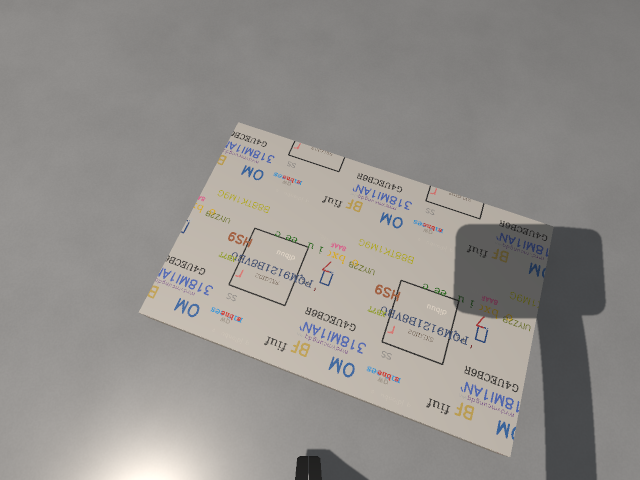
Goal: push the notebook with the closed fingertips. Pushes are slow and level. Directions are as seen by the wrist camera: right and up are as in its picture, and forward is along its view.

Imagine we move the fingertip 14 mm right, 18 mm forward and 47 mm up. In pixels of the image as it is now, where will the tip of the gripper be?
(344, 322)

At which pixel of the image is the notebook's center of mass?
(354, 271)

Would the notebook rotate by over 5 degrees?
No.
